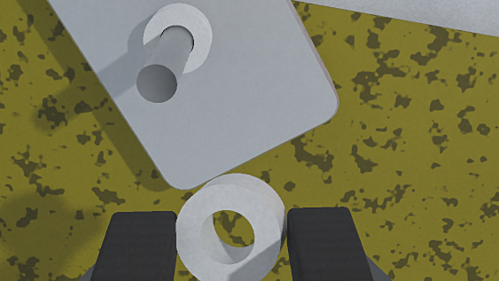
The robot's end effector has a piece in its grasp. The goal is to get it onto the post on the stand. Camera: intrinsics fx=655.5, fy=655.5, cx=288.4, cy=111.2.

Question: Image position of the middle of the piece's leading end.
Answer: (238, 222)
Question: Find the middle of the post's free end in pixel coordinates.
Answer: (156, 83)
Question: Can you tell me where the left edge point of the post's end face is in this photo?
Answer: (136, 79)
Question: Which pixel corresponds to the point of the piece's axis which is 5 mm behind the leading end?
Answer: (232, 230)
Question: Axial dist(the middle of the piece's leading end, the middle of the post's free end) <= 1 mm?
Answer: No
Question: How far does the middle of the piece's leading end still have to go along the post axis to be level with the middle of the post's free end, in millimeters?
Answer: 30.5 mm
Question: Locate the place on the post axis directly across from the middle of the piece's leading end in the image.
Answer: (130, 138)
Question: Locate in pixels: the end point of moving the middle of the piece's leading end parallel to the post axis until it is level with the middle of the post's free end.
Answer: (241, 153)
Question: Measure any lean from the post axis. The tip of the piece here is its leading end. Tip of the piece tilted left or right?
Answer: Right
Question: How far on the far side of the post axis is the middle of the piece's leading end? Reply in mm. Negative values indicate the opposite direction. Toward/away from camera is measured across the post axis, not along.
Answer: 11.2
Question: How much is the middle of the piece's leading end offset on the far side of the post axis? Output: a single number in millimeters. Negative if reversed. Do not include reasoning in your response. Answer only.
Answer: 11.2
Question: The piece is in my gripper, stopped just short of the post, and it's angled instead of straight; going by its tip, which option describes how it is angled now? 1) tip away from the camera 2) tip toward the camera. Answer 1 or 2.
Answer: 1
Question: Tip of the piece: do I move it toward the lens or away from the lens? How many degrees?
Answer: Toward the lens, 10.0°
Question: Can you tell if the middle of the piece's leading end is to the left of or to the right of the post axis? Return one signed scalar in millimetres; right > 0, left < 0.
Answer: 20.7
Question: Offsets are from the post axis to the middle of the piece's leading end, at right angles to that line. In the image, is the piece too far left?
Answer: No
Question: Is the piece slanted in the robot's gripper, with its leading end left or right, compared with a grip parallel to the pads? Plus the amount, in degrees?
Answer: 12.8 degrees right
